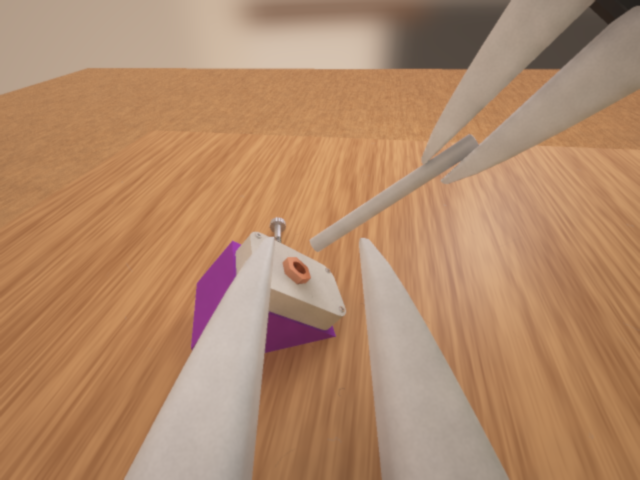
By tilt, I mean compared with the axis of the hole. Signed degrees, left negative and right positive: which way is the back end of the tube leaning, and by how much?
+12°
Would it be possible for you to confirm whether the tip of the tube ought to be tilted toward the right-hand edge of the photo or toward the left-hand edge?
It ought to be tilted toward the right-hand edge.
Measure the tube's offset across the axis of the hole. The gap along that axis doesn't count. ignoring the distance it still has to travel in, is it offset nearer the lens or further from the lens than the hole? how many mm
further from the lens, 17.2 mm
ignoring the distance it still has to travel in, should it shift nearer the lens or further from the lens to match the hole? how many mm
nearer the lens, 17.2 mm
